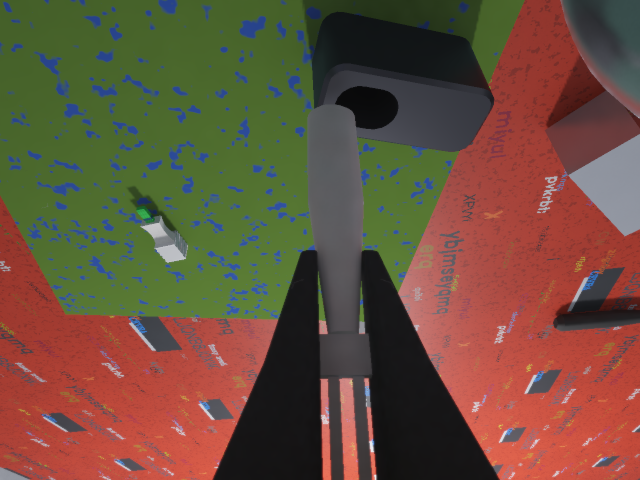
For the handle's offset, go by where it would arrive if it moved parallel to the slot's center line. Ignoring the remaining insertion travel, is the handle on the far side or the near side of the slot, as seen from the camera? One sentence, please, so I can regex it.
It is on the near side.
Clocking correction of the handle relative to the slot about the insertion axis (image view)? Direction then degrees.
CW 11 deg
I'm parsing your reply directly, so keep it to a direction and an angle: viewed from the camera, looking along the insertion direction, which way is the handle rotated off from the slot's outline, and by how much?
counterclockwise 11°
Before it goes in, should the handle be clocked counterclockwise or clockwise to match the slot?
clockwise
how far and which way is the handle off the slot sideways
12.5 mm left
